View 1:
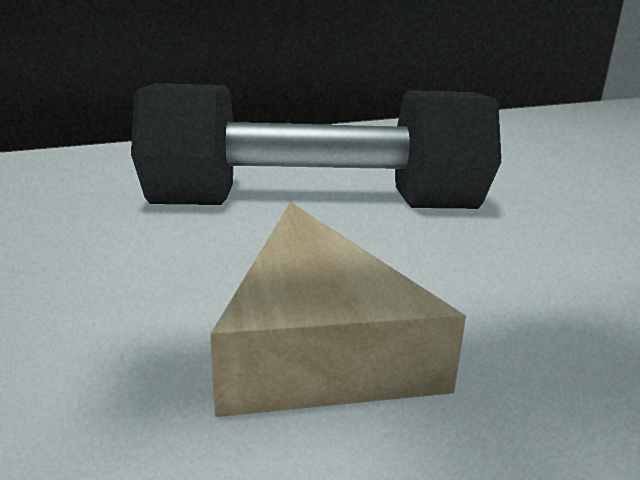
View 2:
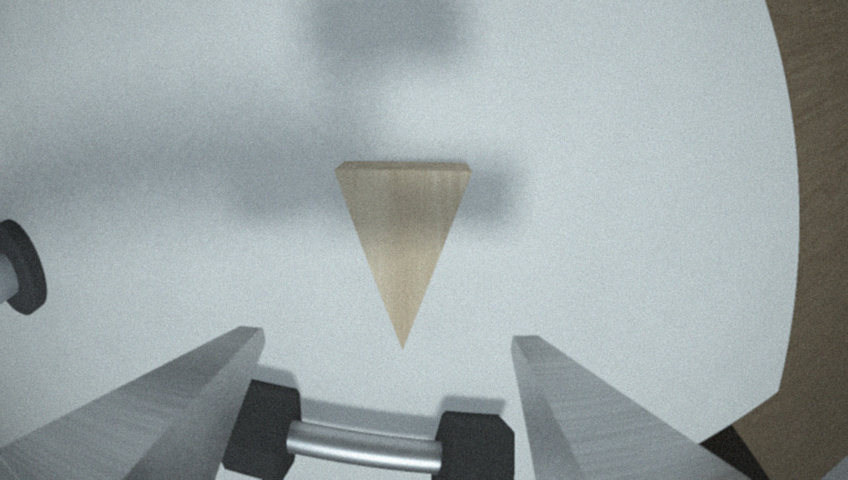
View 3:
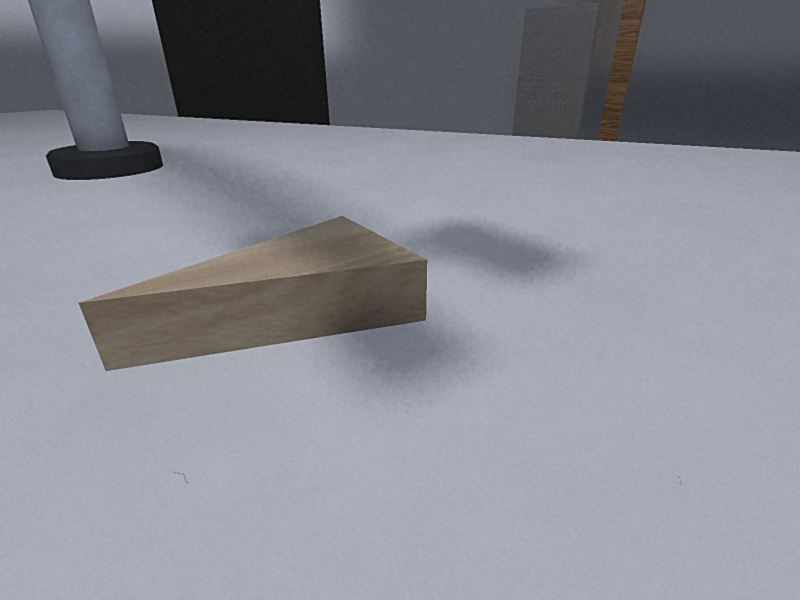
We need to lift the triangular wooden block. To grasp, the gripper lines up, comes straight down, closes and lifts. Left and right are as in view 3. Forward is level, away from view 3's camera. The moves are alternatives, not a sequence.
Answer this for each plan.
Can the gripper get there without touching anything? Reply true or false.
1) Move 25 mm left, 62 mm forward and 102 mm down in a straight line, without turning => false
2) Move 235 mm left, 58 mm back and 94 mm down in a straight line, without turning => false
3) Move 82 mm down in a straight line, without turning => true
